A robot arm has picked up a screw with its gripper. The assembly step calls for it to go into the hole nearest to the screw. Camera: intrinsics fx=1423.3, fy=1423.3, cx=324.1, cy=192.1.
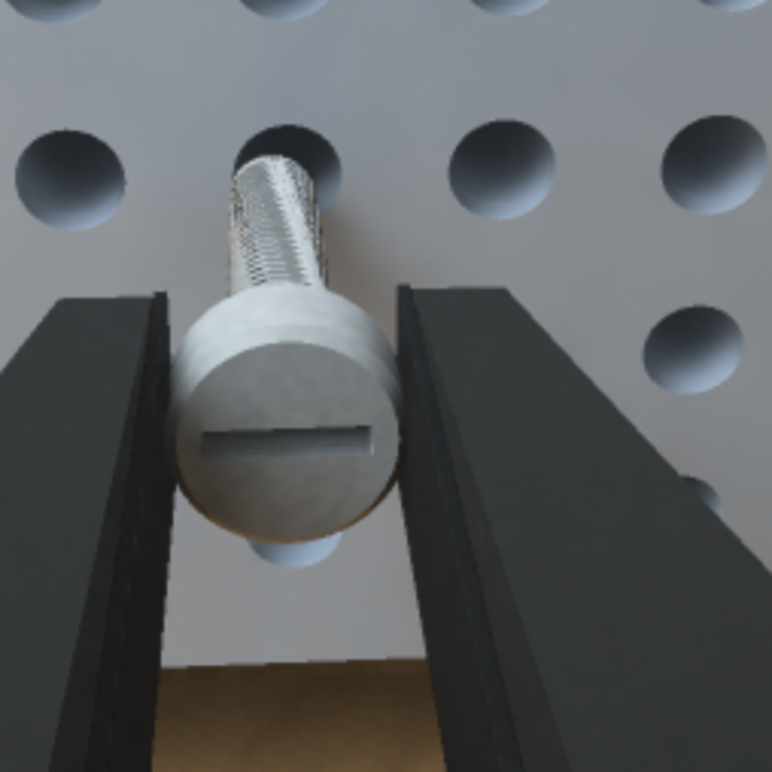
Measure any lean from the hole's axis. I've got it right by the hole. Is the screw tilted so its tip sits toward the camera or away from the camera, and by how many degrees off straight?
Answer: Tip away from the camera, 5°

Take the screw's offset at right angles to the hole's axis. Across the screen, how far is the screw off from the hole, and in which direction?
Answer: 1 mm to the left

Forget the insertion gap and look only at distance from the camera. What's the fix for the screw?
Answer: Move it toward the camera.

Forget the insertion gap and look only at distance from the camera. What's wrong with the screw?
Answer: Too far from the camera.

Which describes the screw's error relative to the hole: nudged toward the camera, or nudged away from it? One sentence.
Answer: It's nudged away from the camera.
